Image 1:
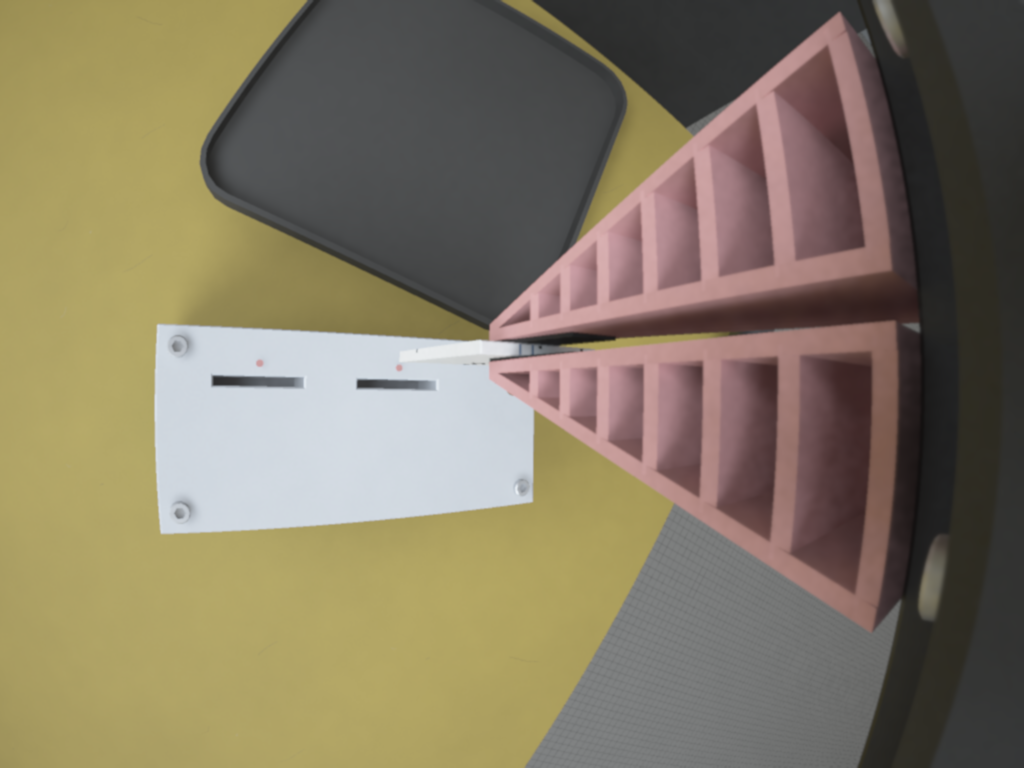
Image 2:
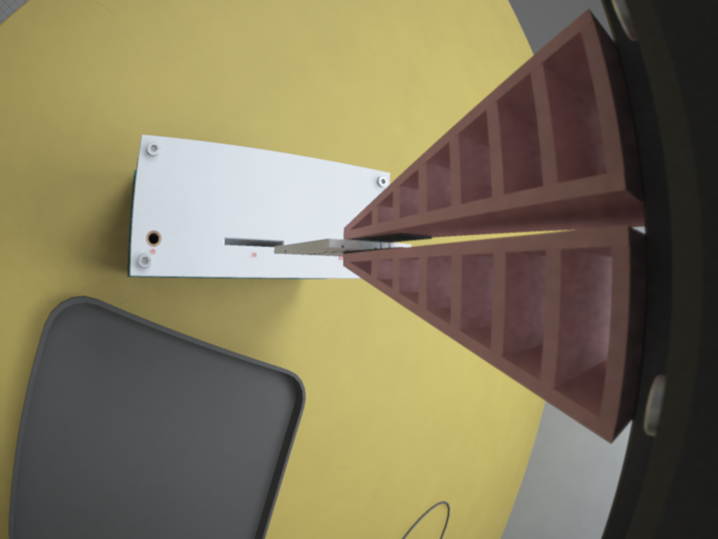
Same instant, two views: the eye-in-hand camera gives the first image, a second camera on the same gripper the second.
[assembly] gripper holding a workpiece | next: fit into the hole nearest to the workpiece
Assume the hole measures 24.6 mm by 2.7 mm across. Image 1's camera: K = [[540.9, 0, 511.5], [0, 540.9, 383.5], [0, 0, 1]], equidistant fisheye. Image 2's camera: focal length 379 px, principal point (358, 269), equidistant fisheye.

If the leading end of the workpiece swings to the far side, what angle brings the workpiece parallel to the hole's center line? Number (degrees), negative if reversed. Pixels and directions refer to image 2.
1
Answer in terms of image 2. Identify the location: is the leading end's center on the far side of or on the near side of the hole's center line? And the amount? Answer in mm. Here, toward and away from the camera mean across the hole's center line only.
4.0 mm to the far side
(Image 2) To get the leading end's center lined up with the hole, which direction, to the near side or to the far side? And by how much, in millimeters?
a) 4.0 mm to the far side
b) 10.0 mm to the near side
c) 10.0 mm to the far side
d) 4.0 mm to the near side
d
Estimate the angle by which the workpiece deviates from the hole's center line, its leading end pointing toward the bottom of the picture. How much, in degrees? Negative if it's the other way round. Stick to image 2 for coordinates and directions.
0
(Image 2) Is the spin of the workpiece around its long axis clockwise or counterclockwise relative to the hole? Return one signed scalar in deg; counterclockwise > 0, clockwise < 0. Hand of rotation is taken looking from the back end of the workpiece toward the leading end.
0
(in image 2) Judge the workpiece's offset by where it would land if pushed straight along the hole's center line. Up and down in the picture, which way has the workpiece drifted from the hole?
Down
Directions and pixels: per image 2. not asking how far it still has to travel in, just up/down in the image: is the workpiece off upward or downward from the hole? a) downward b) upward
a
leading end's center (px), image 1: (450, 359)
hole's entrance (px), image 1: (398, 384)
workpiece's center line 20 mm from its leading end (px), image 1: (502, 354)
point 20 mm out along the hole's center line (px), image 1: (430, 383)
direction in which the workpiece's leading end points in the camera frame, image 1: [-0.57, 0.00, 0.82]
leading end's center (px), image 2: (310, 251)
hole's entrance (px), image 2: (254, 243)
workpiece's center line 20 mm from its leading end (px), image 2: (345, 248)
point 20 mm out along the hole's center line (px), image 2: (272, 239)
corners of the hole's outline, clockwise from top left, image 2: (224, 238), (283, 241), (283, 247), (224, 245)
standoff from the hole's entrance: 39.5 mm
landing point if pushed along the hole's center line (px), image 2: (265, 255)
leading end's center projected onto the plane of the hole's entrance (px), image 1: (383, 366)
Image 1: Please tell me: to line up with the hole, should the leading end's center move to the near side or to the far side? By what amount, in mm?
4.4 mm to the far side
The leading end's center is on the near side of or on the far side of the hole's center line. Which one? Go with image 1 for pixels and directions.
near side
